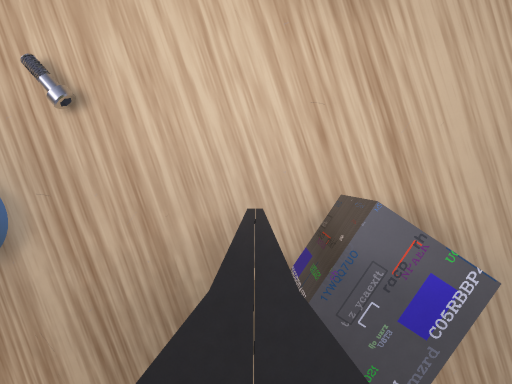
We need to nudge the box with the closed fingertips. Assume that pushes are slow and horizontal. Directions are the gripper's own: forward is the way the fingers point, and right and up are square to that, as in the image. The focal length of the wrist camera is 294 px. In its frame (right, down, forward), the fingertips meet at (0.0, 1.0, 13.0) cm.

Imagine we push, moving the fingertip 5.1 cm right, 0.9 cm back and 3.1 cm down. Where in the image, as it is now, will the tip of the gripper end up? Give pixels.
(367, 287)

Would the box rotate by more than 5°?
No

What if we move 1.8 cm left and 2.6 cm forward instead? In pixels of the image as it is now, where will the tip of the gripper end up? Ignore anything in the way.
(220, 195)

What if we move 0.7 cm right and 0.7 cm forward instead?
(269, 209)

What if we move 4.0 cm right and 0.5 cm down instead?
(343, 226)
